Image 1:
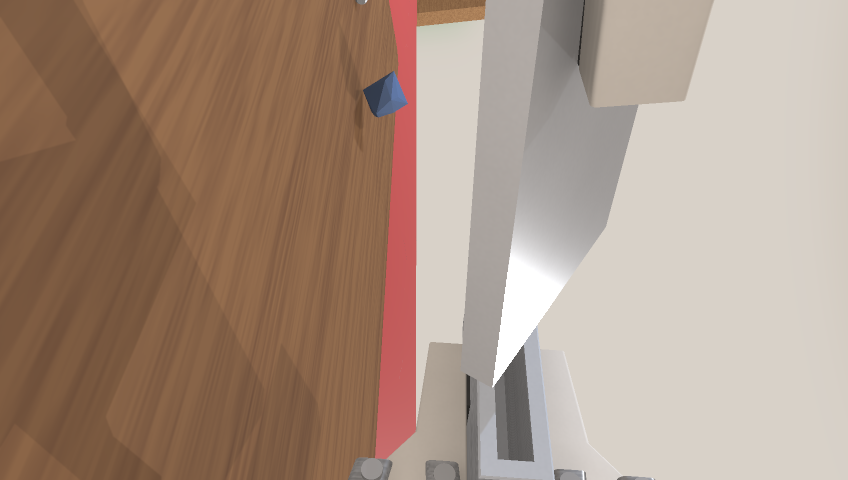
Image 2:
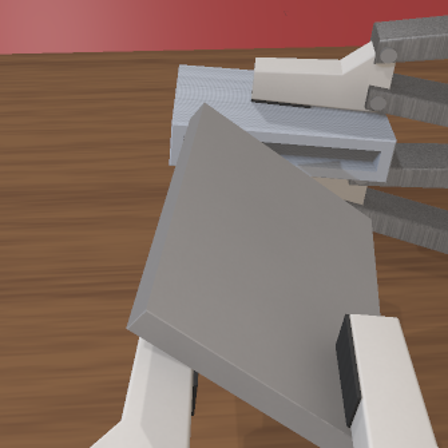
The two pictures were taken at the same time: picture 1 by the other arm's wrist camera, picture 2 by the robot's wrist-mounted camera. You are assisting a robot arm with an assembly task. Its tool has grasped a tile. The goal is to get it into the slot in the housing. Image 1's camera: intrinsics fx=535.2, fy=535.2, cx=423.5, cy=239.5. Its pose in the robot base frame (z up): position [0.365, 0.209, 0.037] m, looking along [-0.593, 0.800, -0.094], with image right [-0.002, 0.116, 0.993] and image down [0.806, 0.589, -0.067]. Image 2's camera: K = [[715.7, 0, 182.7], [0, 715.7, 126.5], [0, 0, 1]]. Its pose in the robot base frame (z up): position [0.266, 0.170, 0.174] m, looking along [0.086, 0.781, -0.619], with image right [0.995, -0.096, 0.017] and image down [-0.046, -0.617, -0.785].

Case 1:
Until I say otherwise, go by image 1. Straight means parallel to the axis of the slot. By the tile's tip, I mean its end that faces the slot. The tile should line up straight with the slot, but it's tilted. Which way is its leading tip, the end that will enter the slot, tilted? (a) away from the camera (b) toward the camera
b
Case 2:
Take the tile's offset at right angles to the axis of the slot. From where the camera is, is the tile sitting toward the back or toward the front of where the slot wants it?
back
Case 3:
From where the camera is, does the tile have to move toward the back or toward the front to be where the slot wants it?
front
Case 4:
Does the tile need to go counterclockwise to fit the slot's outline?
Yes
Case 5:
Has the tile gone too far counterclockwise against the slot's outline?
No
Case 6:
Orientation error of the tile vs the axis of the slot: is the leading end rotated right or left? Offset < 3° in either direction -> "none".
Right
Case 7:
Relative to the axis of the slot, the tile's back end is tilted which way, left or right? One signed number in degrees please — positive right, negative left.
-4
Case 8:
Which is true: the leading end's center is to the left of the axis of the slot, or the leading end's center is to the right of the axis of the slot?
Right
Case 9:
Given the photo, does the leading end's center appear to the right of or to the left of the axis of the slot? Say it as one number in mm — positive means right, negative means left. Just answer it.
4.6
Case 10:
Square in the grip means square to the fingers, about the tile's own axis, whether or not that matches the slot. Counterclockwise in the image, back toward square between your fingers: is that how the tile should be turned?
Yes
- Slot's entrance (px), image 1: (507, 337)
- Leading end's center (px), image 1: (543, 288)
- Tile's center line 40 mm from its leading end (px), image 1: (578, 108)
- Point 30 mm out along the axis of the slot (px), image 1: (531, 245)
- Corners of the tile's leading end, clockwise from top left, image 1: (580, 218), (605, 227), (492, 388), (460, 371)
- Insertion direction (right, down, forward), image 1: [-0.03, 0.70, 0.71]
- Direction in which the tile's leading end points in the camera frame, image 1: [0.00, 0.78, 0.63]
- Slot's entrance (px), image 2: (280, 154)
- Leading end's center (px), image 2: (282, 169)
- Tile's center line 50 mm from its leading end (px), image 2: (271, 309)
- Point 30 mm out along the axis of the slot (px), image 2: (289, 217)
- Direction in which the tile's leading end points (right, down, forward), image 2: [0.16, -0.52, 0.84]
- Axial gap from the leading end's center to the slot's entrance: 16.2 mm
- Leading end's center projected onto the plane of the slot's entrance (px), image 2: (278, 138)
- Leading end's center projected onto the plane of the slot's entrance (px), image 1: (530, 334)
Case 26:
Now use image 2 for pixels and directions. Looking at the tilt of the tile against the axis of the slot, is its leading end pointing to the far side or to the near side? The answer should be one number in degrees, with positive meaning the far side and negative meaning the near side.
-1
